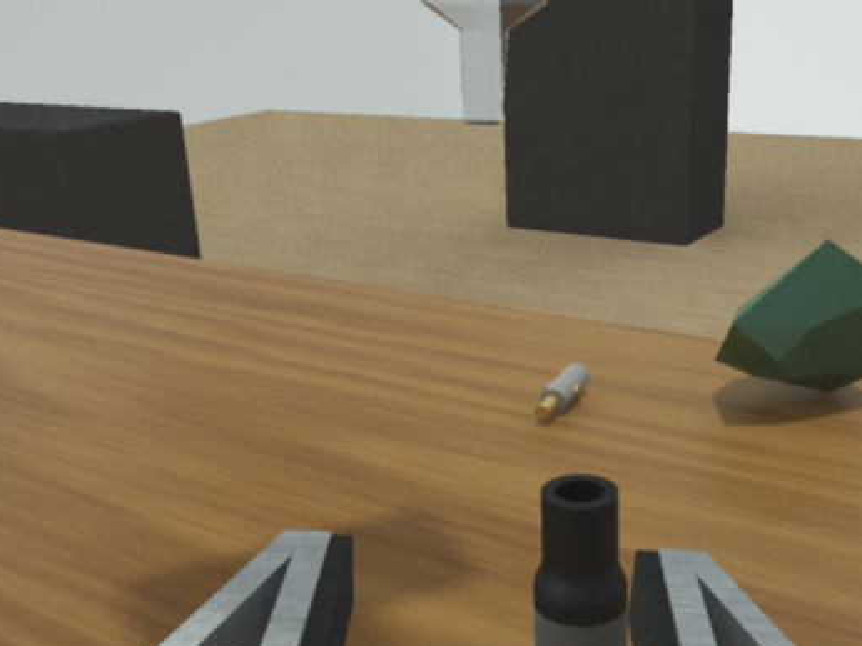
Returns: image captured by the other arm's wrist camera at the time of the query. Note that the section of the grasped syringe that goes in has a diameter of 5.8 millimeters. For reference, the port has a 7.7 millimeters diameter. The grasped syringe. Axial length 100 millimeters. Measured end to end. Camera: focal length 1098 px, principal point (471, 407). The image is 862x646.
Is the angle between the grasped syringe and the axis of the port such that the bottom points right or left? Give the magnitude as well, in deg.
left, 2.9°
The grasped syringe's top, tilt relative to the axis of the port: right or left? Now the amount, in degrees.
right, 2.9°
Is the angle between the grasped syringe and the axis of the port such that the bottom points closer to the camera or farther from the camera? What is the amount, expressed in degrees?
closer, 0.9°
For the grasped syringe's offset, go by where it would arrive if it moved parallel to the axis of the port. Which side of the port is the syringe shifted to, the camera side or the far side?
The camera side, 16.1 mm.
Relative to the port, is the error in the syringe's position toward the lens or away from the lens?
Toward the lens
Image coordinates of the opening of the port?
(579, 491)
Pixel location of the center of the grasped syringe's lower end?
(482, 123)
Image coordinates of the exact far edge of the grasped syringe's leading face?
(483, 120)
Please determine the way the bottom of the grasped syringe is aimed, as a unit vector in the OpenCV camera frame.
[-0.01, 0.93, 0.37]
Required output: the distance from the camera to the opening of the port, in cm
17.2 cm
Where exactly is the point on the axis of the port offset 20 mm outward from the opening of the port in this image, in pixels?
(578, 370)
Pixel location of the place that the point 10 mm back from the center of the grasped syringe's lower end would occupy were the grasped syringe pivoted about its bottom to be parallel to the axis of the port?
(479, 37)
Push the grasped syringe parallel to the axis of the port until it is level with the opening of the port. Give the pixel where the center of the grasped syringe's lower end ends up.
(498, 543)
